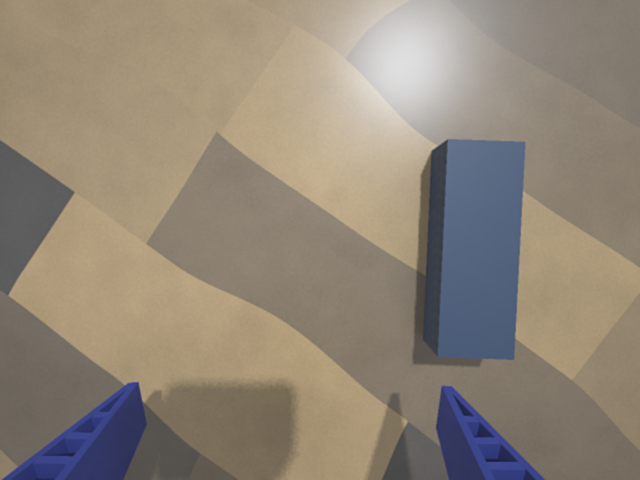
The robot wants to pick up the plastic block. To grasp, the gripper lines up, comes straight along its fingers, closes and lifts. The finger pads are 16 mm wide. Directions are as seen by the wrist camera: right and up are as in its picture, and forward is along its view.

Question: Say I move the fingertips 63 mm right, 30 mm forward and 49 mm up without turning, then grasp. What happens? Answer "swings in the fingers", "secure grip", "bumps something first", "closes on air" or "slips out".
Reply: secure grip
